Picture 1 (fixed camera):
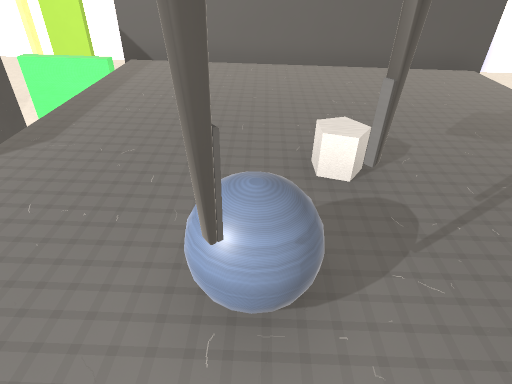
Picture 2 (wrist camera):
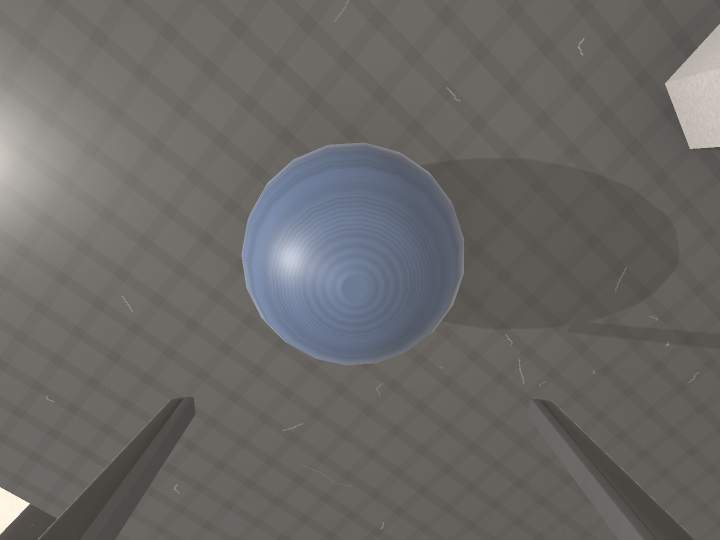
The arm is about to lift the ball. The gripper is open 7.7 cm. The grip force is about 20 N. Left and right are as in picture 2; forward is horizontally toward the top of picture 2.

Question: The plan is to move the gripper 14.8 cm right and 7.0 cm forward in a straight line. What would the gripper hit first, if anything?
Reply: Nothing
